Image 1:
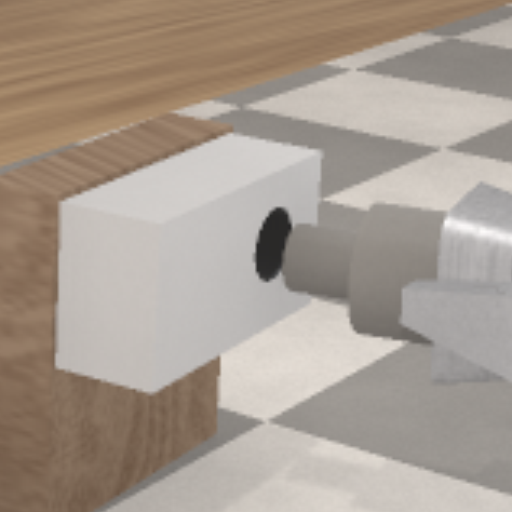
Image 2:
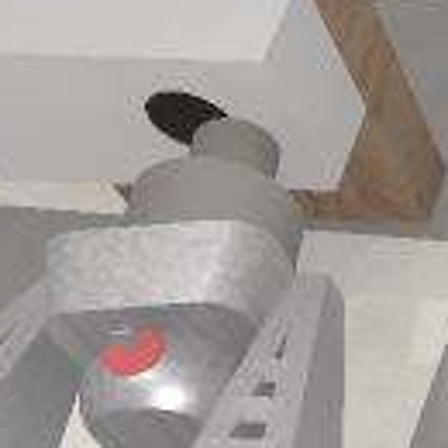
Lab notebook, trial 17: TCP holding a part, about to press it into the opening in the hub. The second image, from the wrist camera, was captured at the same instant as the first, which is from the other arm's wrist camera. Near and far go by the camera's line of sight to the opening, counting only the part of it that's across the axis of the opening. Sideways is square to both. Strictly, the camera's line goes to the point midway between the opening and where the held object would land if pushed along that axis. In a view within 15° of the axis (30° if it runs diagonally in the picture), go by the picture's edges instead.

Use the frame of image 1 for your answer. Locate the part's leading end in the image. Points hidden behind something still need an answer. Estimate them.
(293, 256)
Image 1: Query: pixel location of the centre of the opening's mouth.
(273, 244)
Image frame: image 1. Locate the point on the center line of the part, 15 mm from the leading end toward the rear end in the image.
(397, 272)
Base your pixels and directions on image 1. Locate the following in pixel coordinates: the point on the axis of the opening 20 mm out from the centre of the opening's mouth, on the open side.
(406, 274)
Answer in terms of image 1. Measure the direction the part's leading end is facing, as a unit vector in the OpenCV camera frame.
[-0.91, -0.14, 0.38]
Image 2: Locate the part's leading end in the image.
(238, 144)
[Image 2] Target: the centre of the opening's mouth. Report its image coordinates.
(192, 122)
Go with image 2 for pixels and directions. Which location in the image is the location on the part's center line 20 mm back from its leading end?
(204, 270)
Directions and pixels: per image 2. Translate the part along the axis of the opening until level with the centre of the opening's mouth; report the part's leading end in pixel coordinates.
(240, 139)
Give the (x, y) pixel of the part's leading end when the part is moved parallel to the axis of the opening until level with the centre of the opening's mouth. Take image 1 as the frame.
(288, 255)
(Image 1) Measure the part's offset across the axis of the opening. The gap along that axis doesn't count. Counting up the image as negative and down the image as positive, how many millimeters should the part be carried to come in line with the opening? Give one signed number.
-1.1 mm
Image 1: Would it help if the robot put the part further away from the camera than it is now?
No
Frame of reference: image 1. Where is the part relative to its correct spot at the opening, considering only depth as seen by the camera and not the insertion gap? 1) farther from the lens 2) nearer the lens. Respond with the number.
1
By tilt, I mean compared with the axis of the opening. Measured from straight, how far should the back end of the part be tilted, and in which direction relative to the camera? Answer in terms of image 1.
8°, toward the camera
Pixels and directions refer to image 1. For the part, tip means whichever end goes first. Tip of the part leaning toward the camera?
Yes
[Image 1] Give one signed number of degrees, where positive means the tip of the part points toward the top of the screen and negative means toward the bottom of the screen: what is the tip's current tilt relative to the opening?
-4
